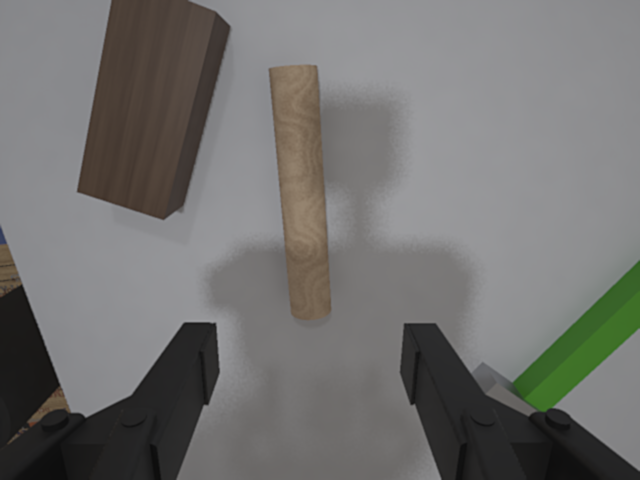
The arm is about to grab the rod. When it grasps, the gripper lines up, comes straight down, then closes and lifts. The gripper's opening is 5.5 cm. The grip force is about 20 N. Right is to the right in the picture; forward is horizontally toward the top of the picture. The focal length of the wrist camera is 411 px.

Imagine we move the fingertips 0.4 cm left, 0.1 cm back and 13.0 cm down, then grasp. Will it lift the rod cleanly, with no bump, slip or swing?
Yes.

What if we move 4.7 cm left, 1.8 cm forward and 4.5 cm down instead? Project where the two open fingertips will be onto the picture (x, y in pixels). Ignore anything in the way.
(117, 243) and (259, 244)

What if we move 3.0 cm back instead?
(225, 429) and (395, 428)

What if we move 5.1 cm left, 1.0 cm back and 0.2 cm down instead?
(56, 372) and (234, 372)

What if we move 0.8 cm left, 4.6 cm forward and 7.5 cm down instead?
(230, 162) and (355, 163)
